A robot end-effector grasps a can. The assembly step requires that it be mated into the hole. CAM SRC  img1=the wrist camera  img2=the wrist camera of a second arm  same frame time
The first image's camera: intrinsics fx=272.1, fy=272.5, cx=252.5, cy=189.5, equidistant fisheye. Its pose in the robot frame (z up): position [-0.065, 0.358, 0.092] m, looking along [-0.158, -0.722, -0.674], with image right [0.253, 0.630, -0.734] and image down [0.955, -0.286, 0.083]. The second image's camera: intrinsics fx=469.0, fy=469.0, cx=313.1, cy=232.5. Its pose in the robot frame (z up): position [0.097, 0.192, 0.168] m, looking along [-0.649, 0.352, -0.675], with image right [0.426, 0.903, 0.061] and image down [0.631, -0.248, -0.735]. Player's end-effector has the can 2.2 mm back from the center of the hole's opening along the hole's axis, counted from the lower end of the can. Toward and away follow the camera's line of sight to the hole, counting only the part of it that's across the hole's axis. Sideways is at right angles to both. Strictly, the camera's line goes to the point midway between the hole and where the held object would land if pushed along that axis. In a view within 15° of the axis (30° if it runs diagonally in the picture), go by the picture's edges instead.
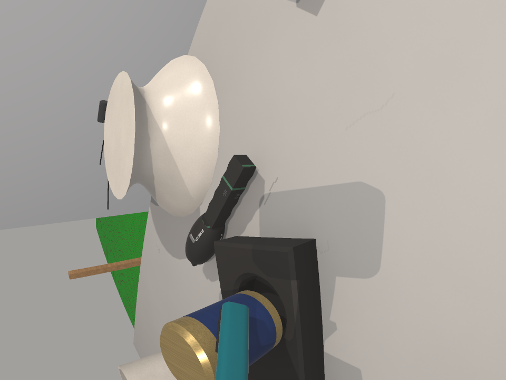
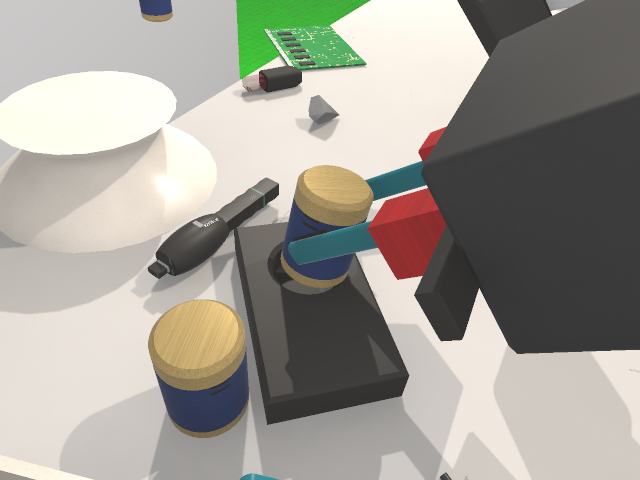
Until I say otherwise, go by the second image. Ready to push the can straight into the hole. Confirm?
No. Swing the can's back end 8° to the left and 4° toward the viewer, pivoting on its leading end. Shift the can 2.6 mm to the left and 3.2 mm away from the viewer. Then guide it straight in.
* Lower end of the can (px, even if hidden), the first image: (257, 319)
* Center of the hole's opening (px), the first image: (257, 309)
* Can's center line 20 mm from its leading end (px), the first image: (226, 337)
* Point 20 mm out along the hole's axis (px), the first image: (222, 325)
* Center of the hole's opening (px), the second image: (308, 263)
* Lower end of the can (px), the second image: (313, 266)
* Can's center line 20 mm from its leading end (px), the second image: (323, 230)
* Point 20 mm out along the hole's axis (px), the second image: (310, 230)
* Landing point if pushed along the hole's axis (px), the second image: (313, 269)
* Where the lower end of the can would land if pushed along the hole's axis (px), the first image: (260, 317)
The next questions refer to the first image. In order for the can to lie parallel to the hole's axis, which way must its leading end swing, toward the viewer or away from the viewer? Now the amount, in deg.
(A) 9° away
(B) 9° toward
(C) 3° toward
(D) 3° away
B
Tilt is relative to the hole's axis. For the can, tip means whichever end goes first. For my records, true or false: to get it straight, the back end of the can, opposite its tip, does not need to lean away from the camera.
False
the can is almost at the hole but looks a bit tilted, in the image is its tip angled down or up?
its tip is angled up.
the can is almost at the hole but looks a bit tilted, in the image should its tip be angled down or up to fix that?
its tip should be angled down.
